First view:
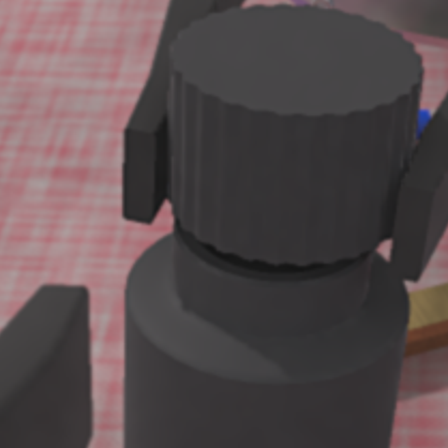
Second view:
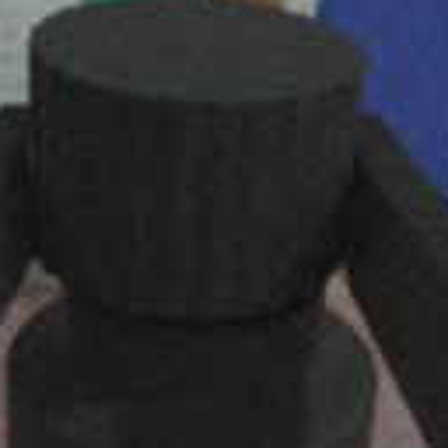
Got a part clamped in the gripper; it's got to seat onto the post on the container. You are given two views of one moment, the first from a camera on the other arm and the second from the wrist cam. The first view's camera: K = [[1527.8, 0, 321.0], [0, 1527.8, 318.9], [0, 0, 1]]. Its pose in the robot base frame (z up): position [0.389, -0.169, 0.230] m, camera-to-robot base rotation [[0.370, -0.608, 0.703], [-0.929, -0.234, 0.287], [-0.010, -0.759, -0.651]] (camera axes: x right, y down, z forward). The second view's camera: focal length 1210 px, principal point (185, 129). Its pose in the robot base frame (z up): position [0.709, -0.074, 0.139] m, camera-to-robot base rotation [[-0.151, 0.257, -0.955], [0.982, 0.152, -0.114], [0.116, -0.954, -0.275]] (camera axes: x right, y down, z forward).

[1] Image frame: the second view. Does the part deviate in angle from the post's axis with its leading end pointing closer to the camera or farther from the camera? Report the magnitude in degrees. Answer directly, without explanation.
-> Farther, 1°
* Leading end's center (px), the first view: (288, 199)
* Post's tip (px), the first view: (274, 225)
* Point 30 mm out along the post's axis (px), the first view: (287, 58)
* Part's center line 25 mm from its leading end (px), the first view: (297, 57)
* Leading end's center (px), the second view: (184, 237)
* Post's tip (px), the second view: (196, 263)
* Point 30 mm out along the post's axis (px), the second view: (206, 32)
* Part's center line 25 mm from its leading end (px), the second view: (197, 43)
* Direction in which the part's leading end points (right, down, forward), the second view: [-0.06, 0.92, 0.38]
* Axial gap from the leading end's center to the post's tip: 4.4 mm
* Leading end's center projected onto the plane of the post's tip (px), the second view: (183, 269)
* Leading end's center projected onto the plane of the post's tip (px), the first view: (286, 222)
